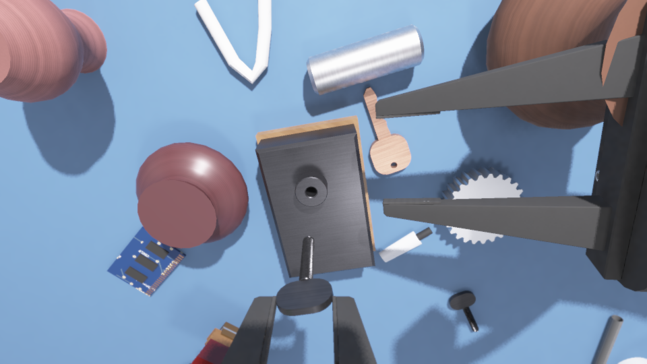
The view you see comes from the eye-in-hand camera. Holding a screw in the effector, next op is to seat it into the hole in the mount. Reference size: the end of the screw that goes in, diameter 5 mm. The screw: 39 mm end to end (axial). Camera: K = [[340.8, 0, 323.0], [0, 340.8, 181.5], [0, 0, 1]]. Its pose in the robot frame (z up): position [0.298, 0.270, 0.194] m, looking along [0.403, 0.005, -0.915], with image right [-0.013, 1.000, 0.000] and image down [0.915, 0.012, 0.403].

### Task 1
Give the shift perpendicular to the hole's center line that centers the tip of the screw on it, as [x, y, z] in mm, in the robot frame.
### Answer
[-3.7, -0.2, 0.0]

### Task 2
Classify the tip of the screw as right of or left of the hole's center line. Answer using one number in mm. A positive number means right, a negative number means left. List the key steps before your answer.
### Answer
Tip at [308, 240], hole at [311, 192]
Gap along the axis ≈ 38.8 mm
Pushed straight in, it lands at [311, 198]
Its miss has a component of 0.9 px right
Scale that way ≈ 1.94 px/mm
Offset = 0.9 / 1.94 = 0.5 mm
Final answer: 0.5

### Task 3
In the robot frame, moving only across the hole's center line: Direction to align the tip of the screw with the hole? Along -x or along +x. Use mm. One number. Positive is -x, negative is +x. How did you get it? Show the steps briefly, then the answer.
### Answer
Move right ≈ -0.5 mm, along [0.07, 1.00, 0.00]
Move farther from the camera ≈ -3.7 mm, along [1.00, -0.07, 0.00]
x: -0.5 × 0.07 + -3.7 × 1.0 = -3.7 mm
Final answer: 3.7

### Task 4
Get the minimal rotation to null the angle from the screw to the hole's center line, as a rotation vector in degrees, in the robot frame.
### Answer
[0, 0, 0]

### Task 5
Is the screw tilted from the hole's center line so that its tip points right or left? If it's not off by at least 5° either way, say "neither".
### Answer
neither

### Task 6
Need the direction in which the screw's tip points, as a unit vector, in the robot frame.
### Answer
[0.00, 0.00, -1.00]

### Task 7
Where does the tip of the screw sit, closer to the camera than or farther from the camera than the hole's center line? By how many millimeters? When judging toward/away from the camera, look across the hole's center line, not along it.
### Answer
3.7 mm farther

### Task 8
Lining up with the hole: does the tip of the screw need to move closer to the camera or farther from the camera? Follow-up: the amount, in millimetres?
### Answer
3.7 mm closer
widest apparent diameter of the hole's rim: 11 px
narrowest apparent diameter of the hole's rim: 10 px
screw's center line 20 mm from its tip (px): [306, 272]
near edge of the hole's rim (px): [311, 187]
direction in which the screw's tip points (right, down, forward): [0.00, -0.40, 0.92]
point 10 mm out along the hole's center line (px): [310, 201]
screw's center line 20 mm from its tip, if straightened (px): [306, 272]
